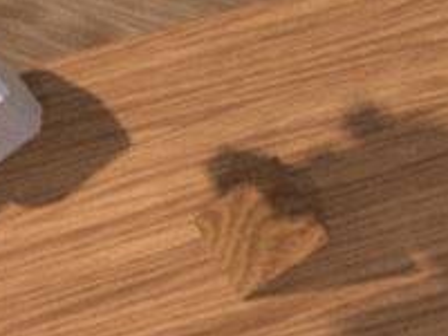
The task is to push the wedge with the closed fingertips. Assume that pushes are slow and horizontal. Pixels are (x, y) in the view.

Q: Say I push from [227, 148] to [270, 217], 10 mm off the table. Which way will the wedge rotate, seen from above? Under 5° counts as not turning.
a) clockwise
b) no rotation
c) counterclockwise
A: b
